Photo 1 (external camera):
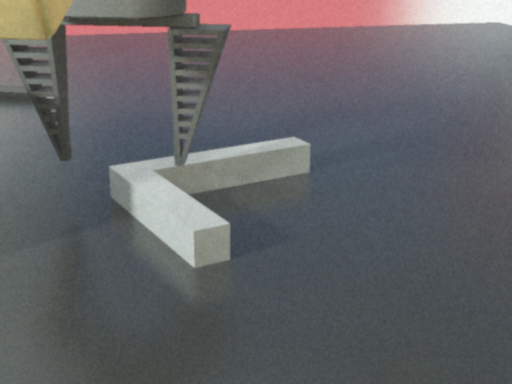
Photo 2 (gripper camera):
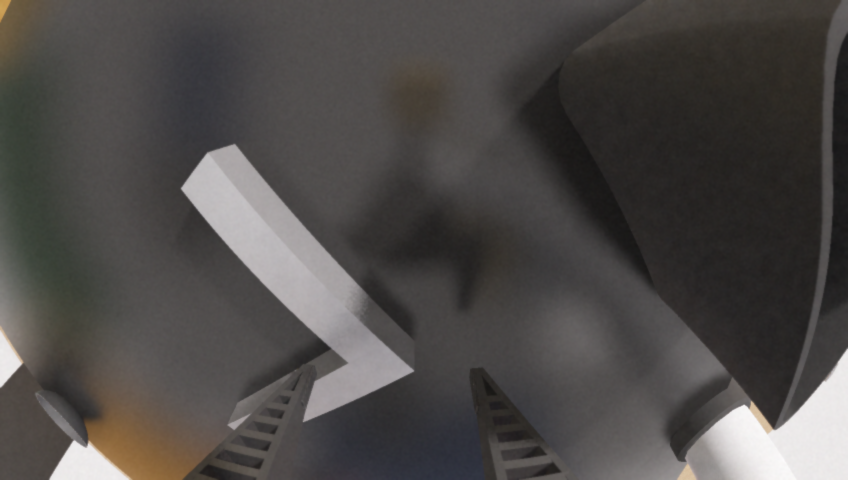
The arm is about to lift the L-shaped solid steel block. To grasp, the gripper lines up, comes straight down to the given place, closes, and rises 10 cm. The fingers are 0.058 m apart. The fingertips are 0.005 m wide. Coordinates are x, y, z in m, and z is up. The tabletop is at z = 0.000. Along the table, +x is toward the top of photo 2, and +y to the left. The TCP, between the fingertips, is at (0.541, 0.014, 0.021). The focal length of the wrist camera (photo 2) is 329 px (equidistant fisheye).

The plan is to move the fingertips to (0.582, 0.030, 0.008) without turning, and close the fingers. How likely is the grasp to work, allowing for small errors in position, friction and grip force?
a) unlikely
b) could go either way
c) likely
a
